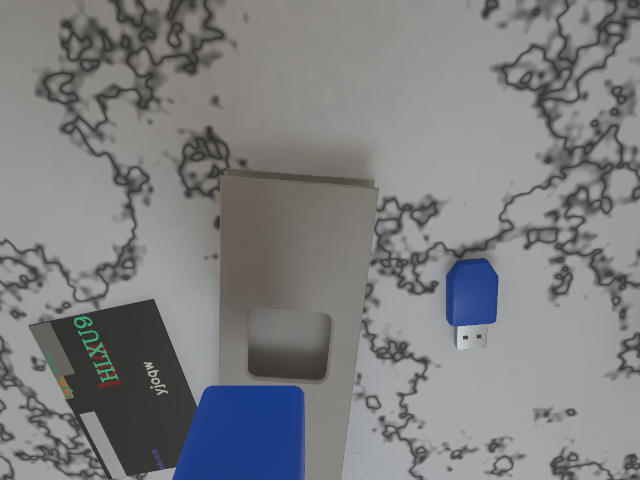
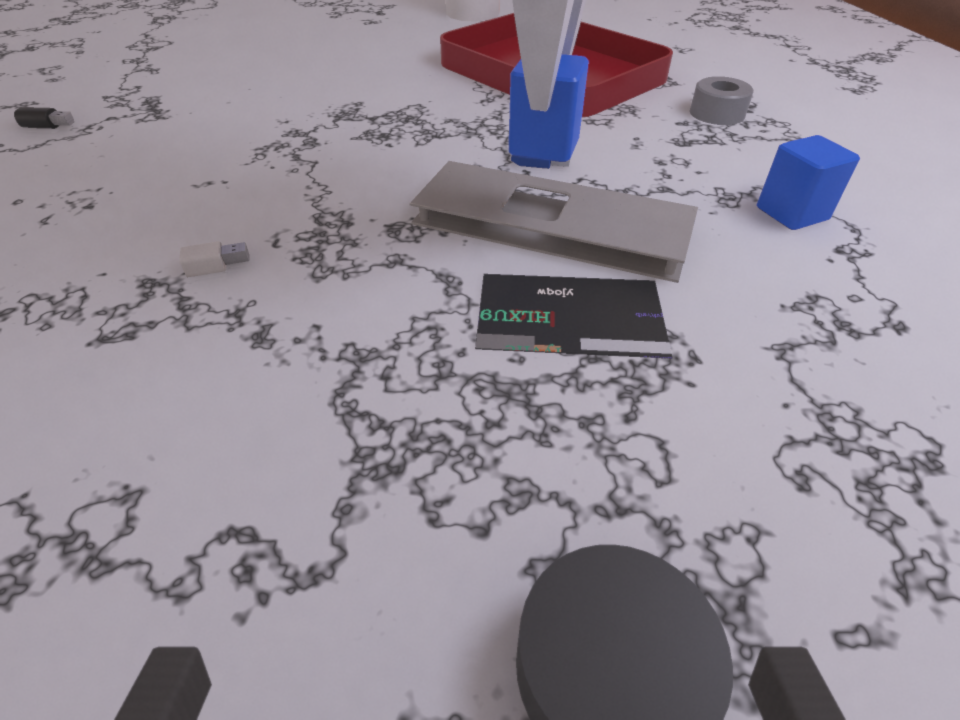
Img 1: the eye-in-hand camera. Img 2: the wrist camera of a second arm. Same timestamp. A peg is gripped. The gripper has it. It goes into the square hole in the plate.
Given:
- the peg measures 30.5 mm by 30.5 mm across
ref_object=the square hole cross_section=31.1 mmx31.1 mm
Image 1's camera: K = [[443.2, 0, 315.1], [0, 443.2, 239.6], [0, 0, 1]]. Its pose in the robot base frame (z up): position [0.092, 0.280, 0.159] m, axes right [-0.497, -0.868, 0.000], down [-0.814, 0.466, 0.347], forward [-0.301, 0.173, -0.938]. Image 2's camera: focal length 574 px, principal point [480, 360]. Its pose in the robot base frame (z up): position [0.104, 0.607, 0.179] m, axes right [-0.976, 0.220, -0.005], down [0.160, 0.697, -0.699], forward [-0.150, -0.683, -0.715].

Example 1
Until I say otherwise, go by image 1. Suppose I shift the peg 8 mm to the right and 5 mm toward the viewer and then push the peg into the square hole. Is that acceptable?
Not yet. Twist the peg 5° clockwise, as seen from its back end. Then make that move, and guide it straight in.
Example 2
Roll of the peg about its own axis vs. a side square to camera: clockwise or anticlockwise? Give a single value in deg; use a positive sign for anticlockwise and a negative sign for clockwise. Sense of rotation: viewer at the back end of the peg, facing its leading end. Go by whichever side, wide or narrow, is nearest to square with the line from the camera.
+10
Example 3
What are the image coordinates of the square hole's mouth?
[288, 347]
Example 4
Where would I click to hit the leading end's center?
[255, 423]
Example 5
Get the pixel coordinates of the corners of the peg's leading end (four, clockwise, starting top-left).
[206, 385], [300, 385], [301, 458], [214, 458]
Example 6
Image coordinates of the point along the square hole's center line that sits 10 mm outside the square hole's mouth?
[287, 362]
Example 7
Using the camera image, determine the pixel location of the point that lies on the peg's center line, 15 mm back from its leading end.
[249, 462]
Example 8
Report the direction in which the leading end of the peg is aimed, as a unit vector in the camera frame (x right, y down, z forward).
[0.00, -0.35, 0.94]
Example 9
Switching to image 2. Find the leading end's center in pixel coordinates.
[544, 146]
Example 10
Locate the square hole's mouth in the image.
[536, 201]
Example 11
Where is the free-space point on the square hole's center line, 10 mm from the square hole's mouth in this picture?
[537, 184]
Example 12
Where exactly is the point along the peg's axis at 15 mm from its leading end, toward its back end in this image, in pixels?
[546, 115]
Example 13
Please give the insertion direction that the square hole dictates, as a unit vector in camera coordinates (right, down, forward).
[0.01, 0.70, 0.72]
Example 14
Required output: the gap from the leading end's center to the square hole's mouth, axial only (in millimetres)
36 mm
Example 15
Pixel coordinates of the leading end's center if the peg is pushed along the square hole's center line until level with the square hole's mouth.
[539, 210]
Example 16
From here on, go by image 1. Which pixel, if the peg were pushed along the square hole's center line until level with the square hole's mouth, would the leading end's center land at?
[267, 355]
